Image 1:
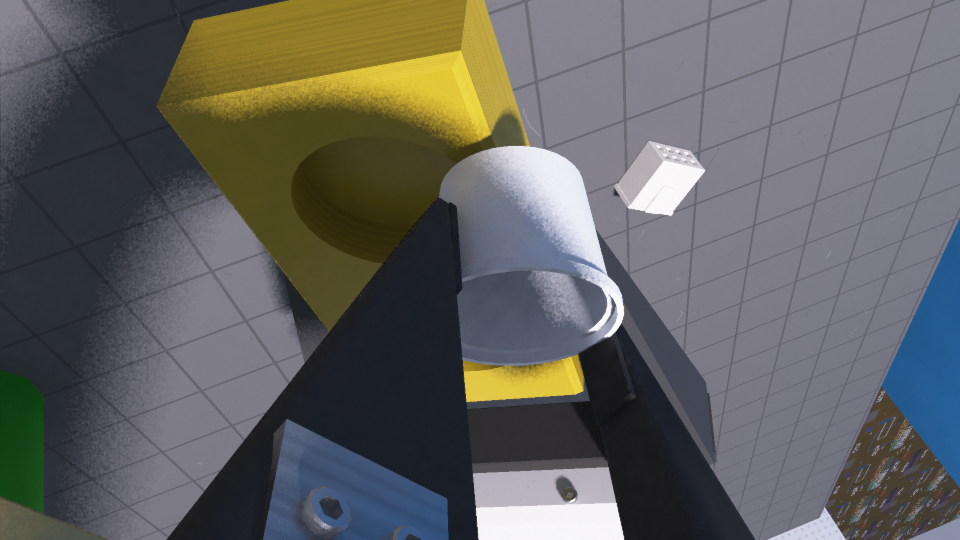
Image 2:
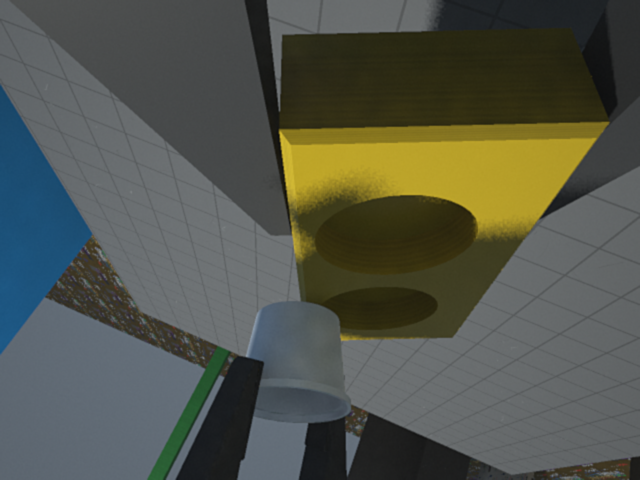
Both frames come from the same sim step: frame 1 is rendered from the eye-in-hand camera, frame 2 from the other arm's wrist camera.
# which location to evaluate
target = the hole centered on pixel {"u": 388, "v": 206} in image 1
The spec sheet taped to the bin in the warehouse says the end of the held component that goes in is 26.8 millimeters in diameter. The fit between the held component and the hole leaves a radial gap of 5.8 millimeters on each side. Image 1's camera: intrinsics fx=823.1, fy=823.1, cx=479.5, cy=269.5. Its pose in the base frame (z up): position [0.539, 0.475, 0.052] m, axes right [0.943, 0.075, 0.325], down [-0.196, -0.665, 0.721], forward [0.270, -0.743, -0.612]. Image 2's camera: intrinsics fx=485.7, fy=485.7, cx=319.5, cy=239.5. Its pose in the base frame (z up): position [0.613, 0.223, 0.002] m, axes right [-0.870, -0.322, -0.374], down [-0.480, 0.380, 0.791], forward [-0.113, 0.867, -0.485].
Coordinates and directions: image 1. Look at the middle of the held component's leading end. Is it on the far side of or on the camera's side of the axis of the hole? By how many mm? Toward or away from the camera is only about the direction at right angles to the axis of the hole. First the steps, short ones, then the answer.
Image 1: leading end at (511, 192), hole at (388, 206)
Image 2: leading end at (297, 320), hole at (377, 310)
Let g be the gap along the axis, d the offset away from image 1's camera, and s the offset to the right in image 1
s ≈ 23.2 mm
In image 1 it looks -6.8 mm out along the axis: 0.77 g + 0.64 d - 0.06 s = -6.8
In image 2 it looks 1.6 mm out along the axis: 0.94 g - 0.31 d - 0.17 s = 1.6
Solving: g = 2.2 mm, d = -11.1 mm
=> 11.1 mm to the camera's side

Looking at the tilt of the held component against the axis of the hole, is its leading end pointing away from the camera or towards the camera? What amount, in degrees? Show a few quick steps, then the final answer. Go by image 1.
If it were straight, the held component would be seen about 48° from end-on
It's seen about 53° from end-on
Its back end leans 53 - 48 = 5° away from the camera, so its leading end points towards the camera
=> 5 degrees towards

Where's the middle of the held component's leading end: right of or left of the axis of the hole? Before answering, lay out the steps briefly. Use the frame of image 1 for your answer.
Leading end at (511, 192), hole at (388, 206)
Gap along the axis ≈ 2.2 mm
Pushed straight in, it lands at (512, 183)
Its miss has a component of 120.1 px right
Scale that way ≈ 5.19 px/mm
Offset = 120.1 / 5.19 = 23.1 mm
=> Right

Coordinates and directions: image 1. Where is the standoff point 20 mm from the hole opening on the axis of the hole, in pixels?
(373, 289)

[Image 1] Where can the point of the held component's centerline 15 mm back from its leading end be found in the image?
(515, 260)

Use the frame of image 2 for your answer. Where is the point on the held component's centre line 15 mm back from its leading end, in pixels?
(294, 365)

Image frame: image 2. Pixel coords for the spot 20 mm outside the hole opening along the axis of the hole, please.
(382, 373)

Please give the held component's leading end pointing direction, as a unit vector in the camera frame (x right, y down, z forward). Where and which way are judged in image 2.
[0.05, -0.81, 0.58]

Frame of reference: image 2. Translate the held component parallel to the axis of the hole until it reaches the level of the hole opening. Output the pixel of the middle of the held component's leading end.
(298, 314)

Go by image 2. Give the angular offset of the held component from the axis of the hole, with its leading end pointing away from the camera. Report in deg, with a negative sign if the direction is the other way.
6

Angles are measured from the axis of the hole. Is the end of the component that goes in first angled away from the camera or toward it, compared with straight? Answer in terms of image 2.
away
